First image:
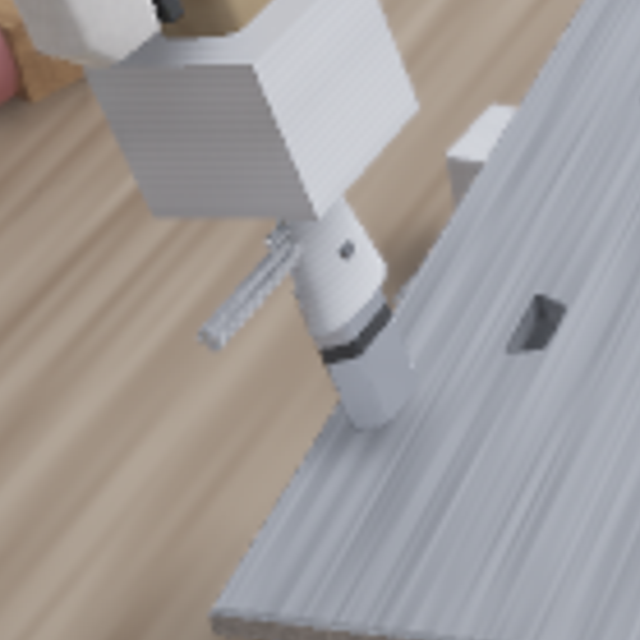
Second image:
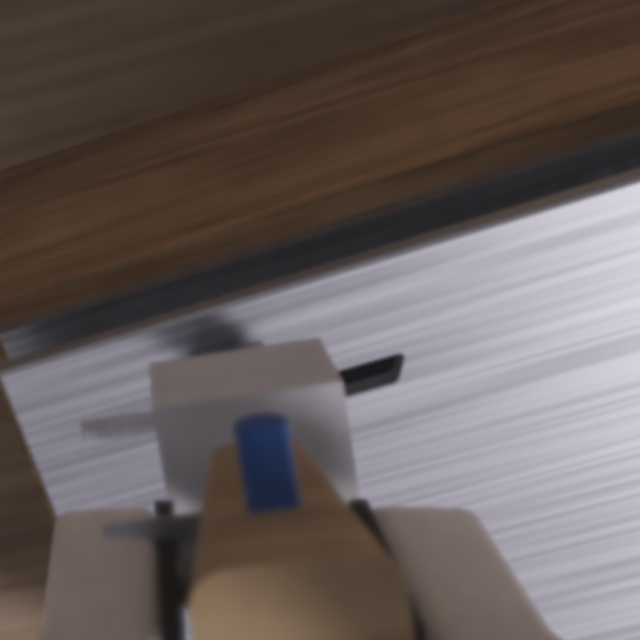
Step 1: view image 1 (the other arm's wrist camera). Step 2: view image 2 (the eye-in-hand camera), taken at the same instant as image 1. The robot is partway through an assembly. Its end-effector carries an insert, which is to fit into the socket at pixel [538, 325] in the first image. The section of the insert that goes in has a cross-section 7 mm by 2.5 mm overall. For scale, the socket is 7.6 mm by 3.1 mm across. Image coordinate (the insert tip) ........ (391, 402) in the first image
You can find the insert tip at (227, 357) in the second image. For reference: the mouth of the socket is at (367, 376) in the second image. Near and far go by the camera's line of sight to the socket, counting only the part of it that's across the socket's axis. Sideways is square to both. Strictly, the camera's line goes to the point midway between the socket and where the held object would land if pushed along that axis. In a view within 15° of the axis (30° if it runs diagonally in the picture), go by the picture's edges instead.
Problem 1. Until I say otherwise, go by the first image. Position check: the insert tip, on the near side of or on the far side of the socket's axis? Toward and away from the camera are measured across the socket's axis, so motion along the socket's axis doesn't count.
near side

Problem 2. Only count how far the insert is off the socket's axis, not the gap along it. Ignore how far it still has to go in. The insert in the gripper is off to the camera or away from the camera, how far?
To the camera, 7.9 mm.

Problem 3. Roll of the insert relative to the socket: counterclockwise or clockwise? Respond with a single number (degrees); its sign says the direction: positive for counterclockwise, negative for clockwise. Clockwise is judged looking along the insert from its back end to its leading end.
-8.4

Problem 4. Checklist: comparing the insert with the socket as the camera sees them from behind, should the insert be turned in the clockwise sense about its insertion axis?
No

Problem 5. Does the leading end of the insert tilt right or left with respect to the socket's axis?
right

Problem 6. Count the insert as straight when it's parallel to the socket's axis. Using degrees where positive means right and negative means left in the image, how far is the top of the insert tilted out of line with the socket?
-10.0°

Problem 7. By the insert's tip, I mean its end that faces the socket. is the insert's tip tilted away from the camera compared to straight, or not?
no

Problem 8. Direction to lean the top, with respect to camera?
Toward the camera.

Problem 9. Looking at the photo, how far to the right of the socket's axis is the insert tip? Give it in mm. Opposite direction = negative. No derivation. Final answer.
-11.4

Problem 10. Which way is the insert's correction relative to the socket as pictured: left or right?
Right
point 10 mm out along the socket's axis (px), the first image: (520, 212)
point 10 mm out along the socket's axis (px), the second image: (393, 429)
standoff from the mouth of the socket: 1.1 mm
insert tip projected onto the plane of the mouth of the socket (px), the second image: (225, 352)
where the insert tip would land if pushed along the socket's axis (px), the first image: (393, 414)
